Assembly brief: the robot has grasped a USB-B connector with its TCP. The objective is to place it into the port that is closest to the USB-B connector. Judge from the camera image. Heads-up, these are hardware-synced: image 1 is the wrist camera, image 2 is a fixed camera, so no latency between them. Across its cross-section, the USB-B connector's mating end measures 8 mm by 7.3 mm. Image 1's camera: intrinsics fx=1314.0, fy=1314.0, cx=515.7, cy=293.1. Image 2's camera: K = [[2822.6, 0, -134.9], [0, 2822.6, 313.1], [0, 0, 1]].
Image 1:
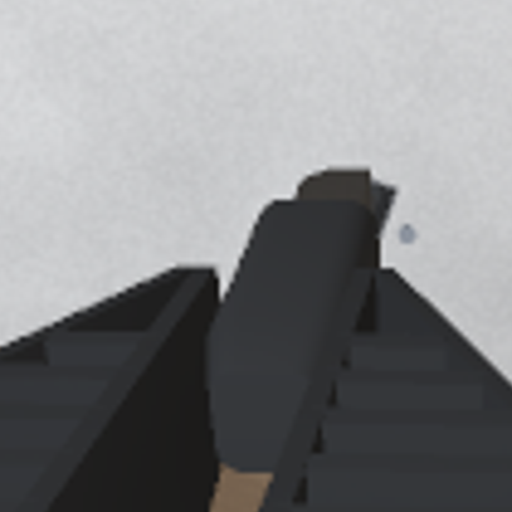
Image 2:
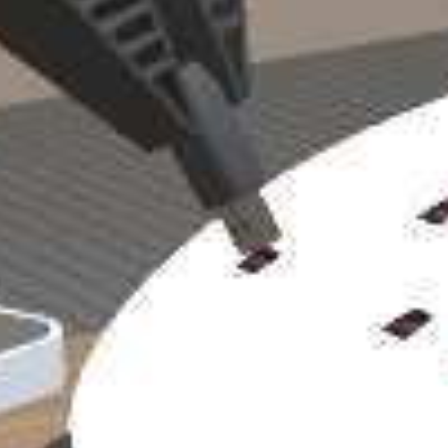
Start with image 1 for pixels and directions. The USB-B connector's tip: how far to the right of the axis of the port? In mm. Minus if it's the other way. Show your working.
Tip at [338, 202], port at [349, 214]
Gap along the axis ≈ 2.9 mm
Pushed straight in, it lands at [337, 196]
Its miss has a component of 10.5 px to the left
Scale that way ≈ 9.31 px/mm
Offset = 10.5 / 9.31 = 1.1 mm
=> -1.1
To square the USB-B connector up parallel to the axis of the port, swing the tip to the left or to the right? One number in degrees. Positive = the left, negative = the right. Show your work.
Tip at [338, 202]
30 mm back along its center line: [290, 355]
If it were straight, that would be at [342, 281]
The difference has a component of 56.5 px to the left
At about 11.86 px/mm, that's 56.5 / 11.86 = 4.8 mm
Its tail end leans asin(4.8 / 30) = 9° that way, so its tip points to the right
=> 9
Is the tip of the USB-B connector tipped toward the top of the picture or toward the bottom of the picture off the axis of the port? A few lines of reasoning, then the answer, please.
Tip at [338, 202]
30 mm back along its center line: [290, 355]
If it were straight, that would be at [342, 281]
The difference has a component of 76.1 px toward the bottom of the picture
At about 11.17 px/mm, that's 76.1 / 11.17 = 6.8 mm
Its tail end leans asin(6.8 / 30) = 13° that way, so its tip points toward the top of the picture
=> Up
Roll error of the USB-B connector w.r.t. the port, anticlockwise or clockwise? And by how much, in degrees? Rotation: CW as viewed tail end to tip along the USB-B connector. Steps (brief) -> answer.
Across its tip, its midline runs from [303, 201] to [372, 202]
Matched to the port, that would run from [305, 190] to [370, 213]
So it's rolled about 22° anticlockwise
=> 22 deg anticlockwise
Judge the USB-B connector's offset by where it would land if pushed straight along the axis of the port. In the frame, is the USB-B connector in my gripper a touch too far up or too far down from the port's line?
up
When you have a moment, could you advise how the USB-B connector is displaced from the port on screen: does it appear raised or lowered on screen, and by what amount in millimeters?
Raised, 2.0 mm
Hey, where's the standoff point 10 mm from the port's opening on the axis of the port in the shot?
[351, 237]
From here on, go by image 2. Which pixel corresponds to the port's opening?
[259, 260]
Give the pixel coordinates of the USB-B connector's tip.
[263, 245]
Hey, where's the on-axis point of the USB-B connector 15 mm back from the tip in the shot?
[229, 181]
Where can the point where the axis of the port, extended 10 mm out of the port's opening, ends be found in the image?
[239, 220]
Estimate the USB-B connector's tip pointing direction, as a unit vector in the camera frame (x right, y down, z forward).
[0.49, 0.87, 0.11]
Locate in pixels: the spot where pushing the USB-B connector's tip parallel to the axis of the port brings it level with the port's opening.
[269, 256]
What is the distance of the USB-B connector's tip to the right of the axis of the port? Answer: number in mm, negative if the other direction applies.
2.2
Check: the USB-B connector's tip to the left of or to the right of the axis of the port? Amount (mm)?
2.2 mm right
